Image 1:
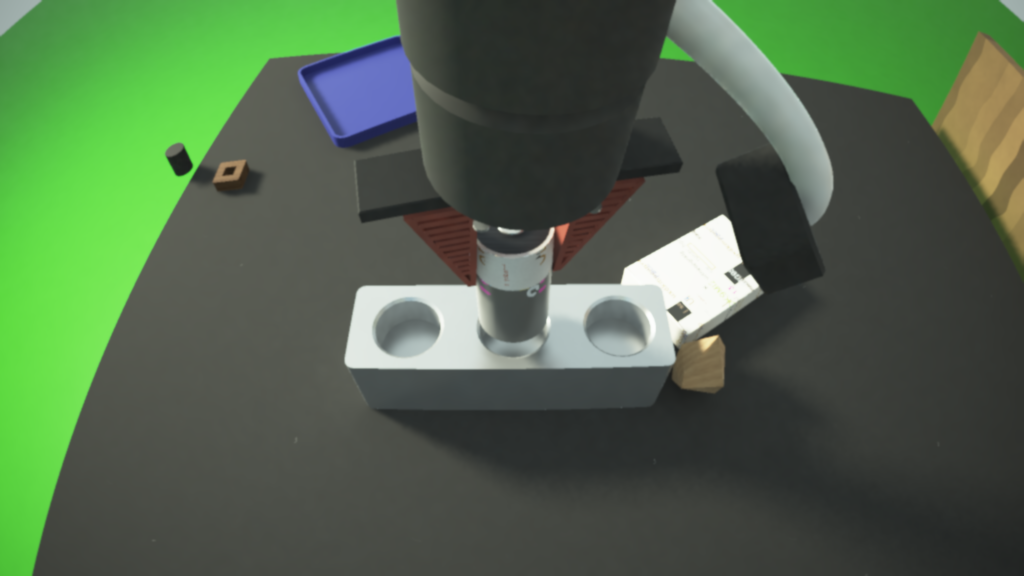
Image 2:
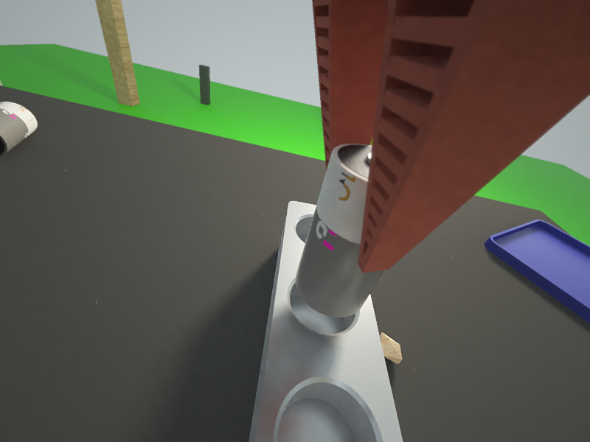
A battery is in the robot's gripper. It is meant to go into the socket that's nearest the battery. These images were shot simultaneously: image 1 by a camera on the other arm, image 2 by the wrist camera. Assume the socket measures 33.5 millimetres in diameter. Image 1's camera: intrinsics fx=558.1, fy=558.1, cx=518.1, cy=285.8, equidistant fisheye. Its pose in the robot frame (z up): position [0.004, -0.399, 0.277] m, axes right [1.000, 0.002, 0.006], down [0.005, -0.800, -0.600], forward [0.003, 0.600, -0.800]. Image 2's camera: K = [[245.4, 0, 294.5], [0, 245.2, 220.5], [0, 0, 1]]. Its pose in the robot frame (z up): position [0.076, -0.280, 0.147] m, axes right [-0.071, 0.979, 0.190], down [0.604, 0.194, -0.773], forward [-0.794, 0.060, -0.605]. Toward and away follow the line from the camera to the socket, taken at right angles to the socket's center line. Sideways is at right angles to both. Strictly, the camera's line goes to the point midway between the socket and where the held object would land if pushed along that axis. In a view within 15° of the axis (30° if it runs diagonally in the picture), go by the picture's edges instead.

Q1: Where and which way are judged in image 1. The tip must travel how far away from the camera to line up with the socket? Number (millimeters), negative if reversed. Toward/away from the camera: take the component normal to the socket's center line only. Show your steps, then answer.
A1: Image 1: tip at [513, 313], socket at [513, 326]
Image 2: tip at [330, 285], socket at [323, 299]
Let g be the gap along the axis, d the offset away from image 1's camera, and s the offset to the right in image 1
s ≈ 0.0 mm
In image 1 it looks 6.1 mm out along the axis: 0.54 g + 0.84 d = 6.1
In image 2 it looks 0.0 mm across the axis (right is positive): 0.93 d + 0.37 s = 0.0
Solving: g = 11.3 mm, d = 0.0 mm
=> 0.0
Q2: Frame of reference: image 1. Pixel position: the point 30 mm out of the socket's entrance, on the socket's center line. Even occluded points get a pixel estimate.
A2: [513, 289]
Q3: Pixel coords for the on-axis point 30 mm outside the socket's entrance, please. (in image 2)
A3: [342, 257]
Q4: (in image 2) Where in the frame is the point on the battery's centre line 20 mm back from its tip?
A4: [343, 254]
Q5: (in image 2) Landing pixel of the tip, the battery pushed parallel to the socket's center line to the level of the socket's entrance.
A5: [323, 299]
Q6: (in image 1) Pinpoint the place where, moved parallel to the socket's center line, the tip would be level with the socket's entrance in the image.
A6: [513, 326]
